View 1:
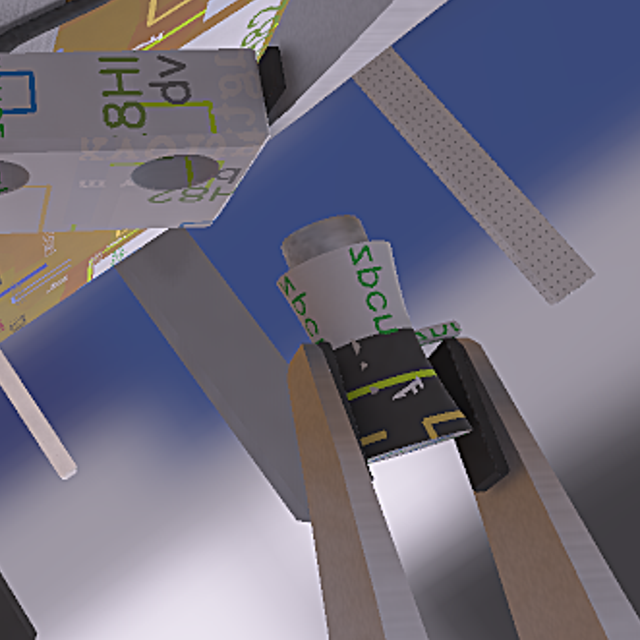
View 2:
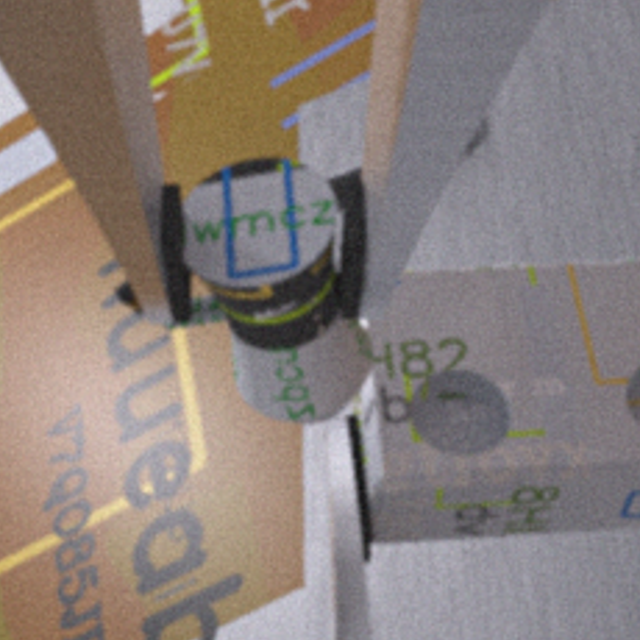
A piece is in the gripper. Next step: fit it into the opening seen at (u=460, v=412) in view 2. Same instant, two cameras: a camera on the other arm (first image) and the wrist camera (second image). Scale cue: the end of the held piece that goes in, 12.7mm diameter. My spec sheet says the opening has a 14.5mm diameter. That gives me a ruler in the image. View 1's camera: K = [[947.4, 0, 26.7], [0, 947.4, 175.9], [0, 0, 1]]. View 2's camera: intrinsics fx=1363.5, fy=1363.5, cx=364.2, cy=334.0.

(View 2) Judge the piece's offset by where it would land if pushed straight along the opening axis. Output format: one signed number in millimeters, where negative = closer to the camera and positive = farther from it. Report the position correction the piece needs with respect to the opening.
6
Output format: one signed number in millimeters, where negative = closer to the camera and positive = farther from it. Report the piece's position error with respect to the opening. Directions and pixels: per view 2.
-6
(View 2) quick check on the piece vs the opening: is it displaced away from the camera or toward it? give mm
toward the camera, 6 mm
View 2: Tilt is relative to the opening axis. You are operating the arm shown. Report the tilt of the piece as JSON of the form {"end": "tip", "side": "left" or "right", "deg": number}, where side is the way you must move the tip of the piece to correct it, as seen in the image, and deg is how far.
{"end": "tip", "side": "left", "deg": 10.5}
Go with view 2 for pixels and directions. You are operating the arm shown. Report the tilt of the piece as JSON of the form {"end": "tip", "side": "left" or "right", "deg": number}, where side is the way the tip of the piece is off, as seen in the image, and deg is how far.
{"end": "tip", "side": "right", "deg": 10.5}
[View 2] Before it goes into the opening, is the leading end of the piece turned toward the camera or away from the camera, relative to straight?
away
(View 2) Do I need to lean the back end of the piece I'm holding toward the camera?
No.
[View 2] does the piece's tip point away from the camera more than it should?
yes
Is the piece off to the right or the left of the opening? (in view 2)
It's off to the left.
